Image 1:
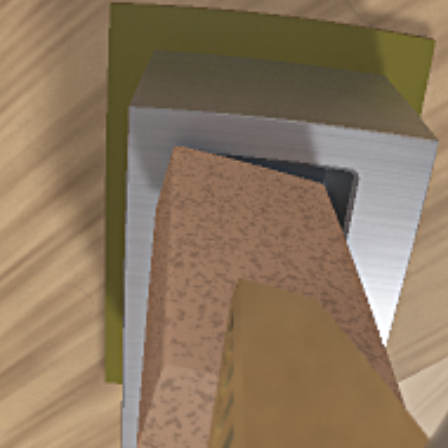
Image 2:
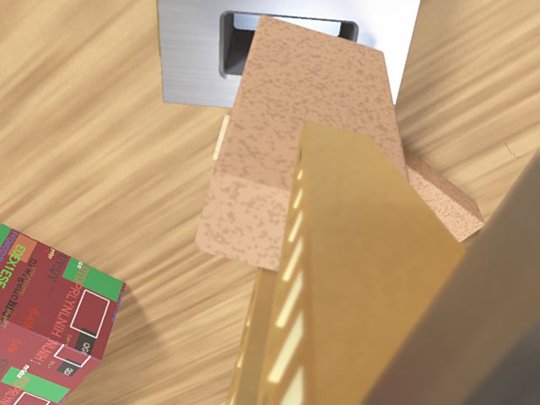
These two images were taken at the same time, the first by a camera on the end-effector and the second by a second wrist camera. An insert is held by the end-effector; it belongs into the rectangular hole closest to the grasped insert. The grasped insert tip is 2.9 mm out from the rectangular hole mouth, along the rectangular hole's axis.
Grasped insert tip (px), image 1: (240, 198)
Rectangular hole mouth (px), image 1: (272, 200)
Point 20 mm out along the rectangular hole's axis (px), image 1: (278, 246)
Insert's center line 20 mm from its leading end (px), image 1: (247, 247)
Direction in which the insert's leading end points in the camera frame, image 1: [0.00, -0.65, 0.76]
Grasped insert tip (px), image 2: (313, 62)
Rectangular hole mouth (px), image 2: (286, 51)
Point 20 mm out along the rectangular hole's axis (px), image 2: (285, 89)
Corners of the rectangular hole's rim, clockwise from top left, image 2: (223, 14), (355, 25), (345, 86), (222, 75)
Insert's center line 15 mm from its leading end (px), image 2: (311, 89)
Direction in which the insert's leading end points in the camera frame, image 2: [0.09, -0.60, 0.80]
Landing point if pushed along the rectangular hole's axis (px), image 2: (313, 57)
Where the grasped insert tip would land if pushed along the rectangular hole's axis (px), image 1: (240, 193)
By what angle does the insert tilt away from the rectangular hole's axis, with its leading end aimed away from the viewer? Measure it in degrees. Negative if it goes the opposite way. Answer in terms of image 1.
-2
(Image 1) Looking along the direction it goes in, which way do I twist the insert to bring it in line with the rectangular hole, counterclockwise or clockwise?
Twist it 11° counterclockwise.
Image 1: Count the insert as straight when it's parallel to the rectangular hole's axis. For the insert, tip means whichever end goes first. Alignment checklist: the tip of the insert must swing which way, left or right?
right
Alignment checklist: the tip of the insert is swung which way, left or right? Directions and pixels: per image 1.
left
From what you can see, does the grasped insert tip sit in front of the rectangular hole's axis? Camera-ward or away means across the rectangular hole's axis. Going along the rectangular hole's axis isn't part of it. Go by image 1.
Yes
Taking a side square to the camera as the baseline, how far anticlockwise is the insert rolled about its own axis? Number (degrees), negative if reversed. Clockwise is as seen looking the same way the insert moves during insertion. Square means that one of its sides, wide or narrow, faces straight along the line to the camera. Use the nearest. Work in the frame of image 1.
-25
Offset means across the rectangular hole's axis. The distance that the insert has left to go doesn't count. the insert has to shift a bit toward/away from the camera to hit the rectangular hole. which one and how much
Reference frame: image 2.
toward, 2 mm
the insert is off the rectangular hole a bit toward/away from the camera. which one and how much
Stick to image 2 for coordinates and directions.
away, 2 mm
